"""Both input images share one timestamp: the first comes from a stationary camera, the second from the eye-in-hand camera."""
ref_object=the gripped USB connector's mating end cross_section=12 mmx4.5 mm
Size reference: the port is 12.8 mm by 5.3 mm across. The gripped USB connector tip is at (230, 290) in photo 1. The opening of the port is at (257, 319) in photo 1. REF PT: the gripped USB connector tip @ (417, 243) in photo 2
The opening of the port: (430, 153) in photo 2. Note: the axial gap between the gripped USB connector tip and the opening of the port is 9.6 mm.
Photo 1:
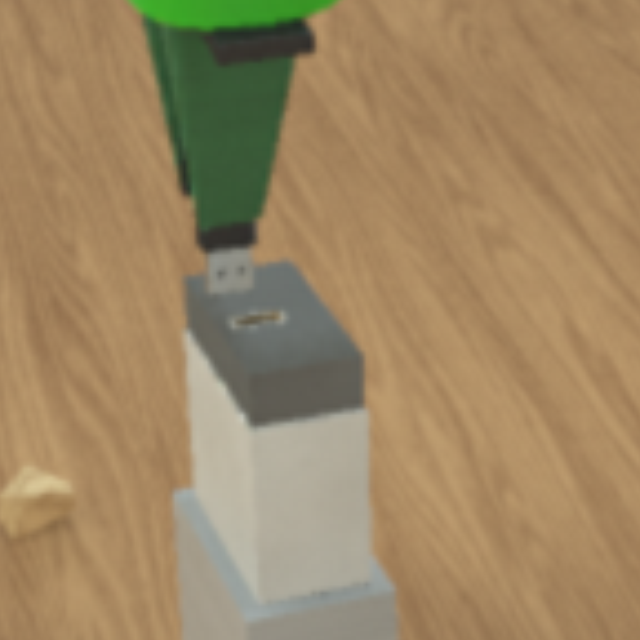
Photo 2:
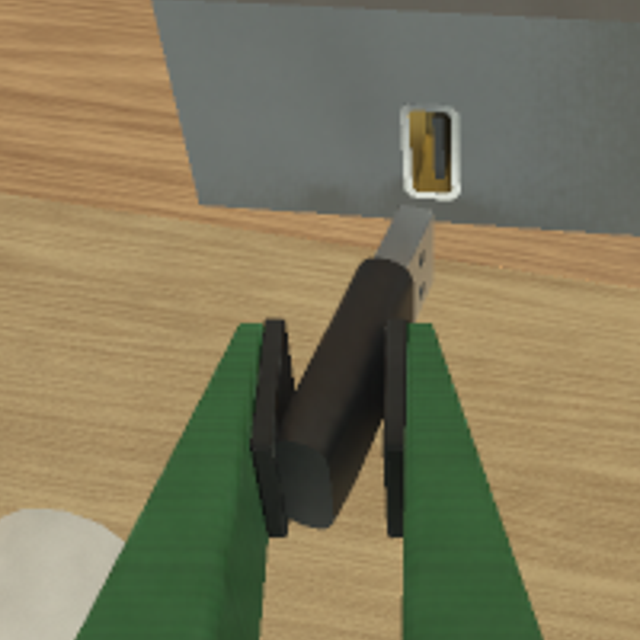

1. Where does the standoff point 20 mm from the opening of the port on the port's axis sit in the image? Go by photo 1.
(254, 251)

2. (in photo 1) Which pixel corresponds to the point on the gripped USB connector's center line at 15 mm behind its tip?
(226, 236)

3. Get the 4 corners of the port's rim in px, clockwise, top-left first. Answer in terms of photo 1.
(231, 319), (277, 311), (283, 319), (237, 327)

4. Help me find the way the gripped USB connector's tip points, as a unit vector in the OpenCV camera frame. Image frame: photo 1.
[0.03, 0.93, 0.38]

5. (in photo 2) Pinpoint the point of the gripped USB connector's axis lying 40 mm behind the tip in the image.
(305, 482)

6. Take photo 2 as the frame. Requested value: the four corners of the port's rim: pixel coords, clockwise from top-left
(408, 109), (450, 112), (452, 193), (412, 191)

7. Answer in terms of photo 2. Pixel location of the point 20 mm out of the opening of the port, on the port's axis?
(406, 258)

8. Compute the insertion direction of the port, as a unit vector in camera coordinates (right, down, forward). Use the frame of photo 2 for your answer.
[0.14, -0.76, 0.63]

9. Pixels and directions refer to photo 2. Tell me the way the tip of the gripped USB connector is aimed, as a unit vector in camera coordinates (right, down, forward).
[0.29, -0.73, 0.62]

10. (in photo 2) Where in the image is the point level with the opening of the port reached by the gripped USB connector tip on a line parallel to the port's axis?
(428, 194)

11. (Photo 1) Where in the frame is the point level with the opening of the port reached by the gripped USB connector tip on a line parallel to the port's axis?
(232, 322)

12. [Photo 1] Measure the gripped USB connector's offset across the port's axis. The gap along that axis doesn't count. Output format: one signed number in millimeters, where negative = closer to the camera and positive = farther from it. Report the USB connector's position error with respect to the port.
-1.3

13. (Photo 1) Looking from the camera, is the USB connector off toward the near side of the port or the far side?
Near side

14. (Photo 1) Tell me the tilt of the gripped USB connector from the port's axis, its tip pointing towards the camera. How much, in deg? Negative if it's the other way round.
9

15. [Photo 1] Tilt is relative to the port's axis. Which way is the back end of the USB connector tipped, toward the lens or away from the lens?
Away from the lens

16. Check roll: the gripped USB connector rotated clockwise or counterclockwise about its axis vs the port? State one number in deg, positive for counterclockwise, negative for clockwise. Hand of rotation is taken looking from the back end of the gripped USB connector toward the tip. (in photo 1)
-2

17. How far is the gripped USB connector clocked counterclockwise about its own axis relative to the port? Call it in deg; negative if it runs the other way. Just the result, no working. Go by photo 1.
-2

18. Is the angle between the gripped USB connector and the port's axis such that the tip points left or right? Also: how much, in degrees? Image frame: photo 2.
Right, 9°
